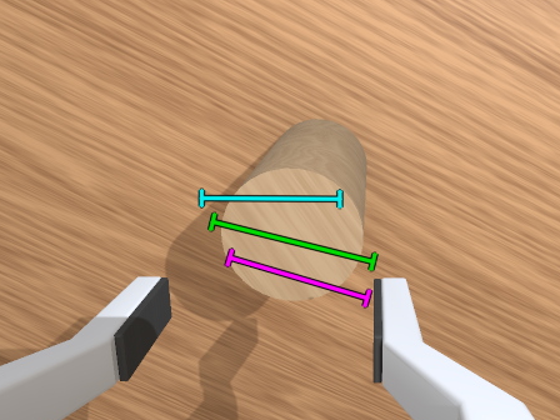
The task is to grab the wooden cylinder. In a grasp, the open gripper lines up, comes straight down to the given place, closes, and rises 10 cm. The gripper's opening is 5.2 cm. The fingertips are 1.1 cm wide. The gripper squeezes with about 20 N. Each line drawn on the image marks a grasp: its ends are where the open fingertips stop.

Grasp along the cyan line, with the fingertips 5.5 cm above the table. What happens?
A finger hits the wooden cylinder on the way in.
